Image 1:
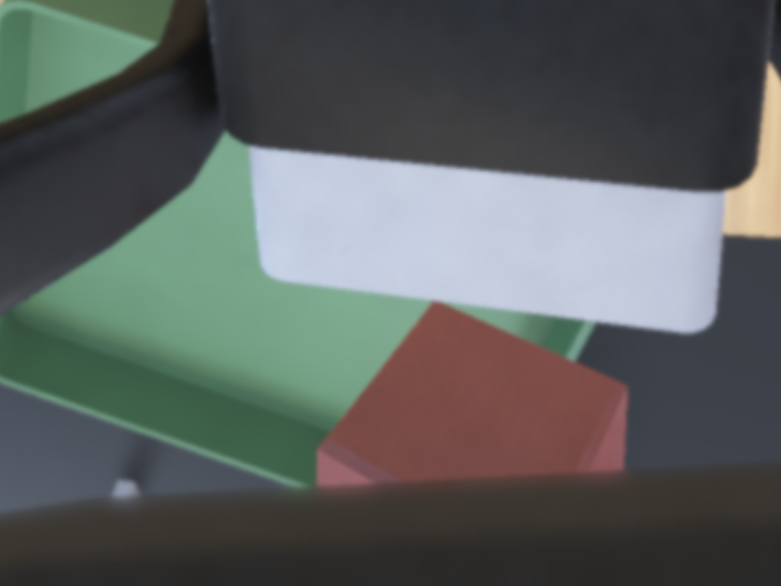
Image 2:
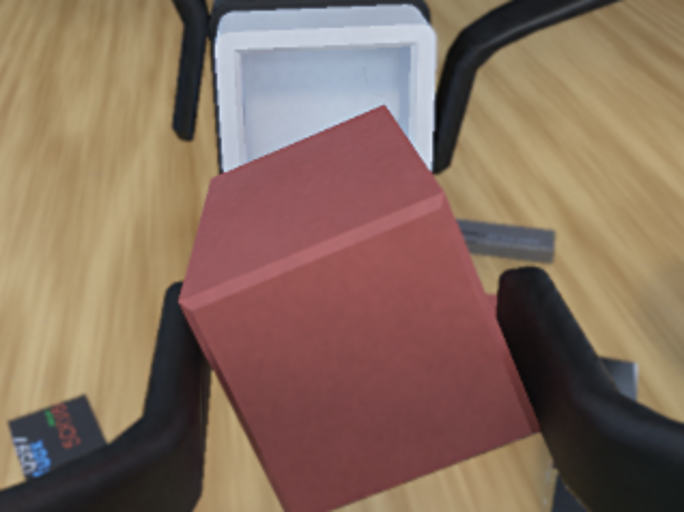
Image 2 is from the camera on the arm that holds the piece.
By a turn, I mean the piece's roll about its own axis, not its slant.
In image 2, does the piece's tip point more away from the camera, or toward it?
Away
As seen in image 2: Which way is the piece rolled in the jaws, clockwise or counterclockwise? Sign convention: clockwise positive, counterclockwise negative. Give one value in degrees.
-21
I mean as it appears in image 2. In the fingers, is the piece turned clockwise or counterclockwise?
Counterclockwise
